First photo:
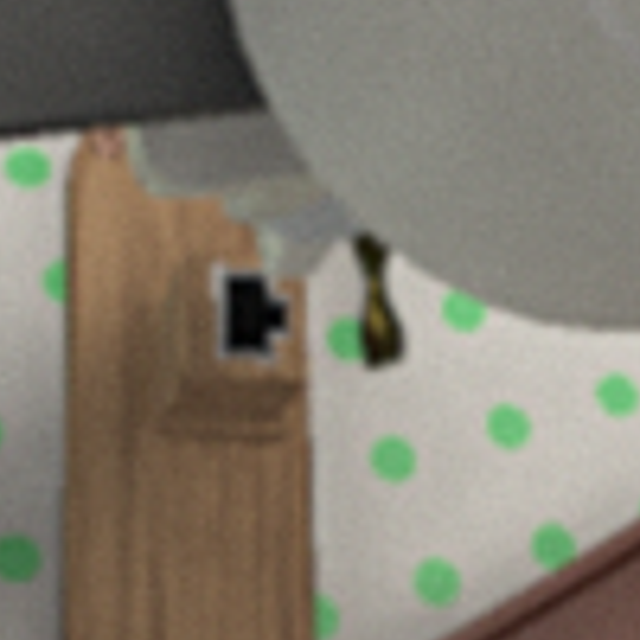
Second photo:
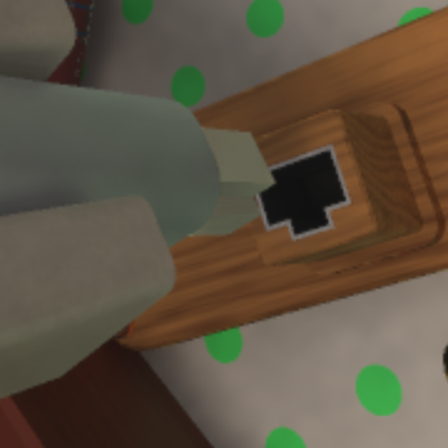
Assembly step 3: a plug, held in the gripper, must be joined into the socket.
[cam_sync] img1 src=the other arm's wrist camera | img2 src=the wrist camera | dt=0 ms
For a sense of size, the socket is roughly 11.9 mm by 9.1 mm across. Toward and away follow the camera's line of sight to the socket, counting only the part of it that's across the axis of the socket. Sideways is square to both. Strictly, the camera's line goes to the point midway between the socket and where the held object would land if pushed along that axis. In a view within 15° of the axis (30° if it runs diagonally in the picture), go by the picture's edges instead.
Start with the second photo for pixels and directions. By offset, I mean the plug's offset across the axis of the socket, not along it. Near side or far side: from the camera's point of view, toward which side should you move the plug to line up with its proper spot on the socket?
Far side
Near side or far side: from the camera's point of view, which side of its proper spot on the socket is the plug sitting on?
Near side
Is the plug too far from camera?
No
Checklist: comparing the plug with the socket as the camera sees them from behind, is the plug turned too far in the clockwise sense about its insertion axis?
No
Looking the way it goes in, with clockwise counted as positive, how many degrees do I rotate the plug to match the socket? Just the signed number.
+11
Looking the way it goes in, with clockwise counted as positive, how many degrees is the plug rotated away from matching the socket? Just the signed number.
-11
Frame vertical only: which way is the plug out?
Toward the top
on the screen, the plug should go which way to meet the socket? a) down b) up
a
